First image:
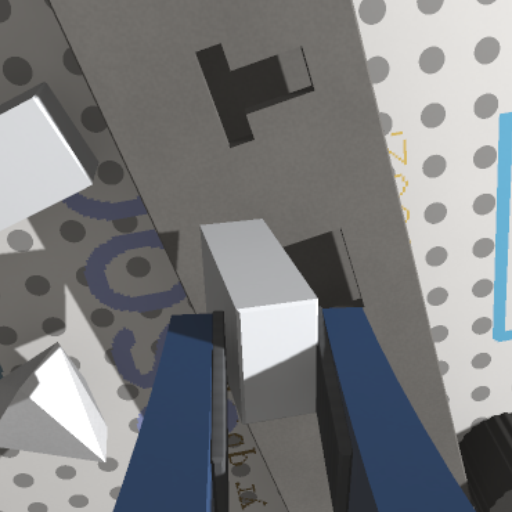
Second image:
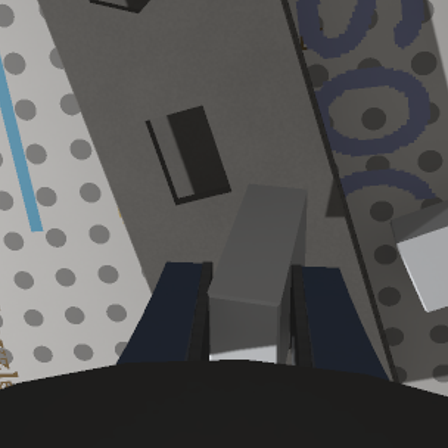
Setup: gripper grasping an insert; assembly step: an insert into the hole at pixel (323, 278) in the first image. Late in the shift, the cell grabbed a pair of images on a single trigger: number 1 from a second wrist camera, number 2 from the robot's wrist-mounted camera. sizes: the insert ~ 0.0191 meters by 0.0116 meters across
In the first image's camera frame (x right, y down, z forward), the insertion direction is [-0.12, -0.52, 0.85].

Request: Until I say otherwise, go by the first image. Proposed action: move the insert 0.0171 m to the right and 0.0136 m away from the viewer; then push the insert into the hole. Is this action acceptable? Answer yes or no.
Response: No. Tilt the insert's back end 9 degrees to the left and 4 degrees away from the viewer, pivoting on its tip. Roll it 17 degrees anticlockwise, as seen from its back end. Then make that move, and slide it straight in.
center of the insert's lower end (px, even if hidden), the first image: (233, 269)
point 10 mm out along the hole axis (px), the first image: (332, 303)
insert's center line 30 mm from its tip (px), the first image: (270, 345)
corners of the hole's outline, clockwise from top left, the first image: (280, 248), (340, 227), (364, 307), (308, 325)
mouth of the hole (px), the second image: (188, 156)
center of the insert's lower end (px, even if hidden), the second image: (277, 226)
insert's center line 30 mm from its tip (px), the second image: (249, 324)
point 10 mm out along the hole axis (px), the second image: (182, 175)
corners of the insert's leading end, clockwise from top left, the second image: (251, 184), (305, 190), (302, 266), (251, 260)
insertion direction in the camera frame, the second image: [0.14, -0.32, 0.94]
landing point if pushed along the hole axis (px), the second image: (278, 202)
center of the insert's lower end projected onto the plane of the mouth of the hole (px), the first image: (230, 241)
